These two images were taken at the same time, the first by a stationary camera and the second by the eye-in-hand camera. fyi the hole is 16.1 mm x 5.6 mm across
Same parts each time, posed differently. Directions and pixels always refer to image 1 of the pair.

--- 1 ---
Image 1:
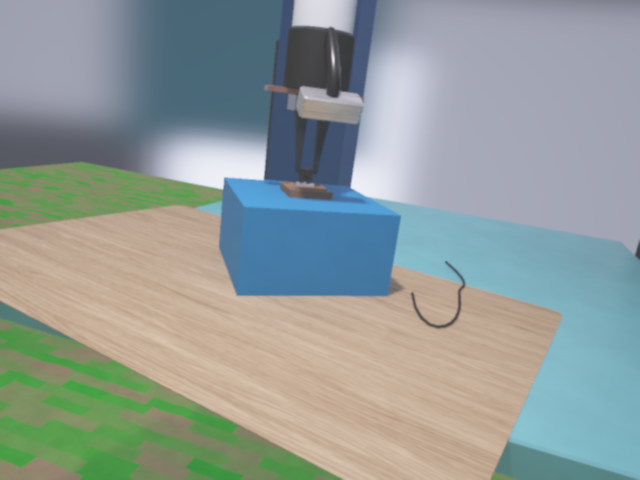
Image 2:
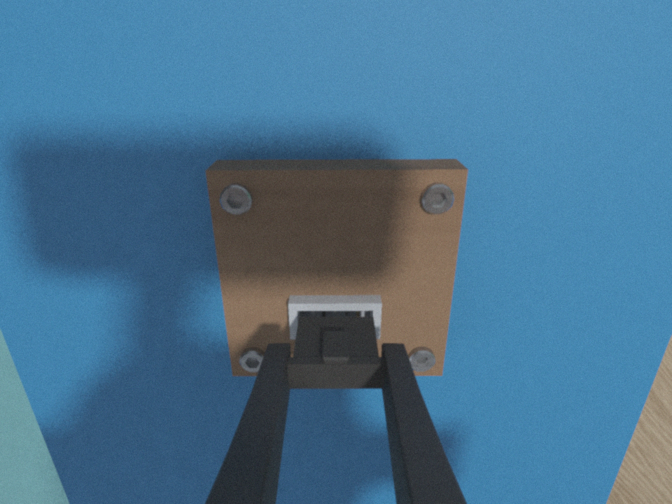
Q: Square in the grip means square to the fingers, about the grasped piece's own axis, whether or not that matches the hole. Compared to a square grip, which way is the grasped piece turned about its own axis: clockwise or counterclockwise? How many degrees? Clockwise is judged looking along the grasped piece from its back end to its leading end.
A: 0 degrees
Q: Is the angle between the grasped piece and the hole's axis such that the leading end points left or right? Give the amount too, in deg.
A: 0 degrees
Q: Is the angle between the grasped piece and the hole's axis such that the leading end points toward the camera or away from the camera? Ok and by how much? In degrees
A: 0 degrees
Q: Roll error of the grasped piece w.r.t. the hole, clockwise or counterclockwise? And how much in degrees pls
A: 0 degrees
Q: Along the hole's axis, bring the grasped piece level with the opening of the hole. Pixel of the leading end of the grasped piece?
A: x=305, y=183

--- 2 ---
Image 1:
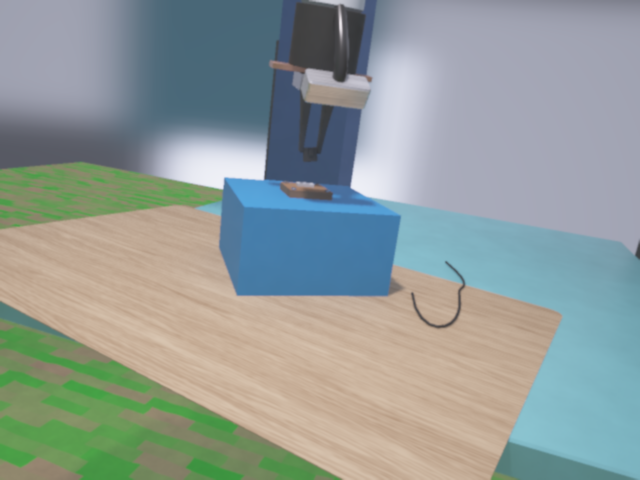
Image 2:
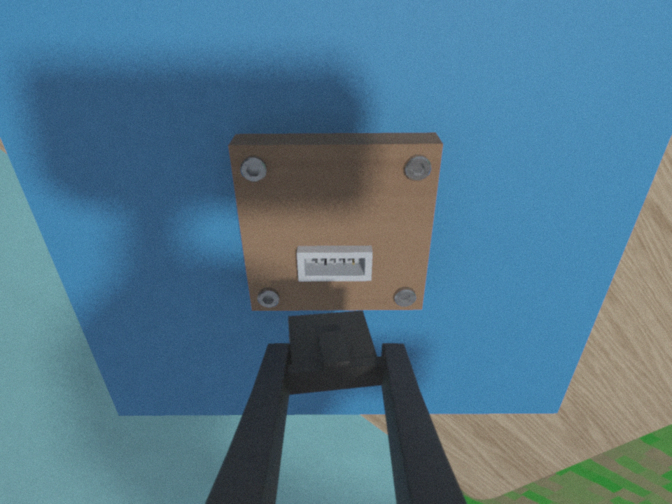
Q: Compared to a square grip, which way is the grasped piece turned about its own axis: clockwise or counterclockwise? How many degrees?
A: 1 degree clockwise
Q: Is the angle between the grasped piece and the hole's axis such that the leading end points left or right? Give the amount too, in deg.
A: 8 degrees right
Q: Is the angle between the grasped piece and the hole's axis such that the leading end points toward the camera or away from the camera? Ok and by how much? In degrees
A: 2 degrees away
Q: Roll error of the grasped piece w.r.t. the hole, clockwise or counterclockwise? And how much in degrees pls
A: 2 degrees clockwise
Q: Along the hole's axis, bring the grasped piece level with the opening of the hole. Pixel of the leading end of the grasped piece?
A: x=307, y=184

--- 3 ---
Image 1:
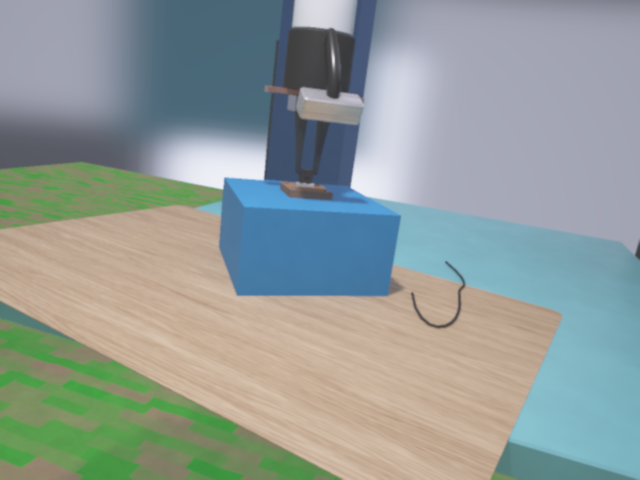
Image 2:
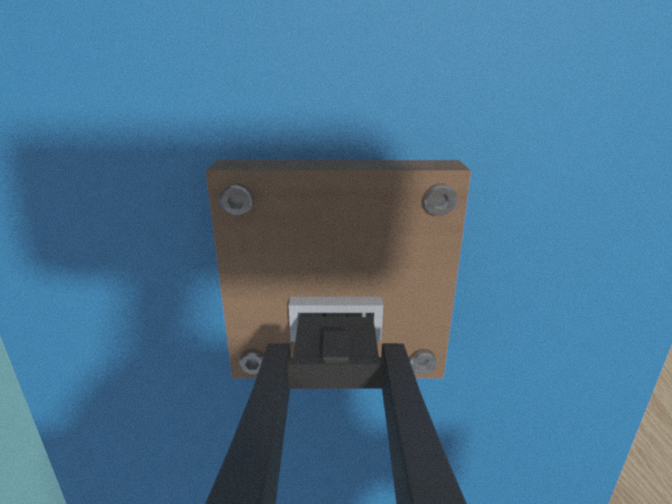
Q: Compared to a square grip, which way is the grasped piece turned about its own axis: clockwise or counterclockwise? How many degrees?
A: 0 degrees
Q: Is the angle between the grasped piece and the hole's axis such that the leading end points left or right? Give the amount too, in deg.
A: 0 degrees
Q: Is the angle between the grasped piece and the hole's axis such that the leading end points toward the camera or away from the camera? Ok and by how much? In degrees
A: 0 degrees
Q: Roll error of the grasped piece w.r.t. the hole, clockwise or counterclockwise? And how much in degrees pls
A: 0 degrees
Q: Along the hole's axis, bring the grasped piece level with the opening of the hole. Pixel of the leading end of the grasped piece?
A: x=305, y=183

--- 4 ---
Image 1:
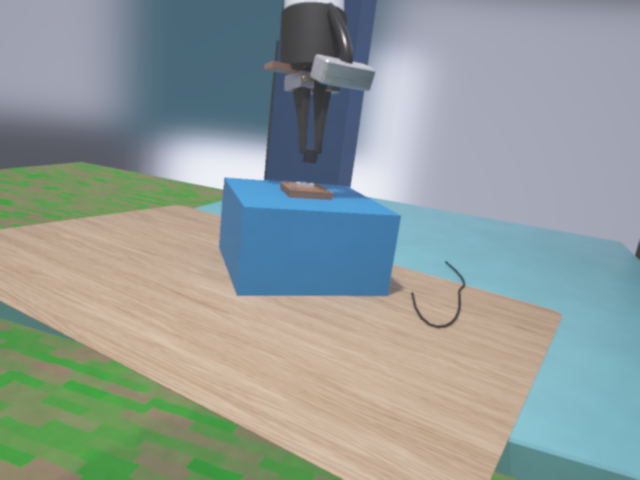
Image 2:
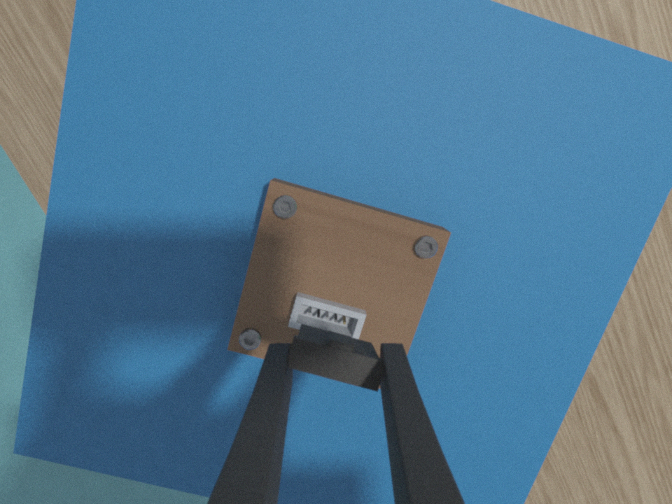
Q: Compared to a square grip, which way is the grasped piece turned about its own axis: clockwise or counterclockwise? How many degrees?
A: 16 degrees clockwise
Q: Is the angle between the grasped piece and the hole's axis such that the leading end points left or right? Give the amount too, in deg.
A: 6 degrees left
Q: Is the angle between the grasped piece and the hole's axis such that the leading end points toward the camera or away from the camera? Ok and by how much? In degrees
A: 11 degrees away
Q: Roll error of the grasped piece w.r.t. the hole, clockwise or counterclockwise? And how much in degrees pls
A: 0 degrees
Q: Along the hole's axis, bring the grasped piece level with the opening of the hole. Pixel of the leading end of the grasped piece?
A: x=306, y=184

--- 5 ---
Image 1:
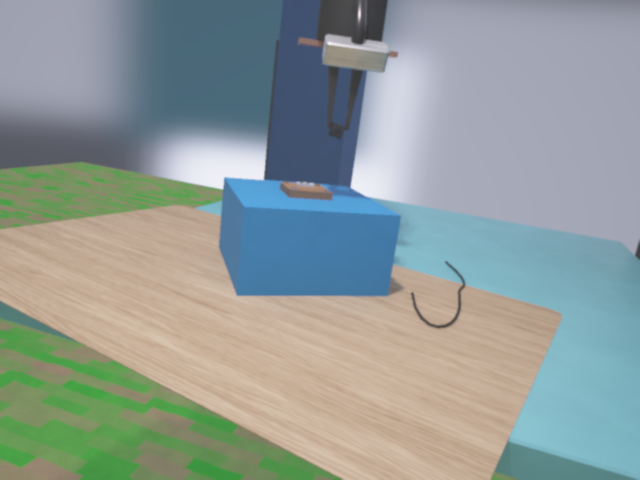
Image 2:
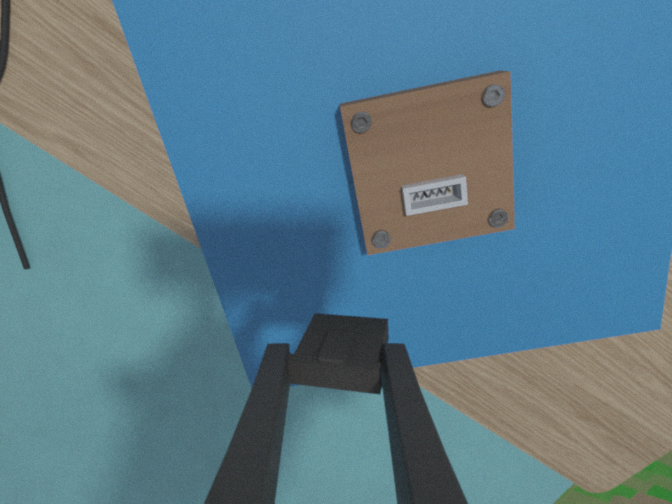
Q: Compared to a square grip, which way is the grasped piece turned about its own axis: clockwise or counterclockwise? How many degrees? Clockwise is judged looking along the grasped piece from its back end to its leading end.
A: 5 degrees counterclockwise
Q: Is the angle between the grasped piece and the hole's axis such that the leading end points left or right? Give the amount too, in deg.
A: 14 degrees left
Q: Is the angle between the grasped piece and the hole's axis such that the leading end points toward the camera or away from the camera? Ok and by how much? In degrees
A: 5 degrees toward
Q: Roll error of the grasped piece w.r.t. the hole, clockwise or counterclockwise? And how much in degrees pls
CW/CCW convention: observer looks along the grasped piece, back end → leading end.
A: 6 degrees clockwise
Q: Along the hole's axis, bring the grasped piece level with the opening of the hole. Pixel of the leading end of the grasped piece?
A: x=328, y=184
